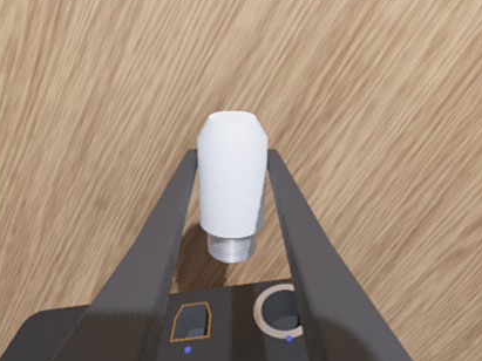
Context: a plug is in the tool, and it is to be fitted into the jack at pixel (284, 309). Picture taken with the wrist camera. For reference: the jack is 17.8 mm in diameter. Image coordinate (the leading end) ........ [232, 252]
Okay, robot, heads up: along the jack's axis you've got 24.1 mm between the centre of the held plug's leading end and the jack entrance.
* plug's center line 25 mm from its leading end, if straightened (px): [218, 193]
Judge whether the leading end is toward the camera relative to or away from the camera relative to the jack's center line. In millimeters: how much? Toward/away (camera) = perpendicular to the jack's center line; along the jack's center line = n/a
6.8 mm away
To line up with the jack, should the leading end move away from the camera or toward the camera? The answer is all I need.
toward
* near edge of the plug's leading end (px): [233, 263]
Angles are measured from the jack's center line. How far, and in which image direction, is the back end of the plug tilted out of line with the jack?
10.8° to the right
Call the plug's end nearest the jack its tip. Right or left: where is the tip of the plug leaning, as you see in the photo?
left
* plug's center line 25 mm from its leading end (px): [232, 190]
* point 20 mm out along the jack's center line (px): [277, 266]
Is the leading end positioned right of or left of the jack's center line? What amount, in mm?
14.7 mm left
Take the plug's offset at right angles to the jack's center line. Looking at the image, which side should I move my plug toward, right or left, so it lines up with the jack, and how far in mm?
Right, 14.7 mm
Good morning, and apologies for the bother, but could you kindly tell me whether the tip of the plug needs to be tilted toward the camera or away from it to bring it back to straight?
Away
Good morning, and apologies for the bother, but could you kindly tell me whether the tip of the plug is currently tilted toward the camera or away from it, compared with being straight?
Toward
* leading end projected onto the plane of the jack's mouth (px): [243, 302]
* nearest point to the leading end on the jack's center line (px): [275, 257]
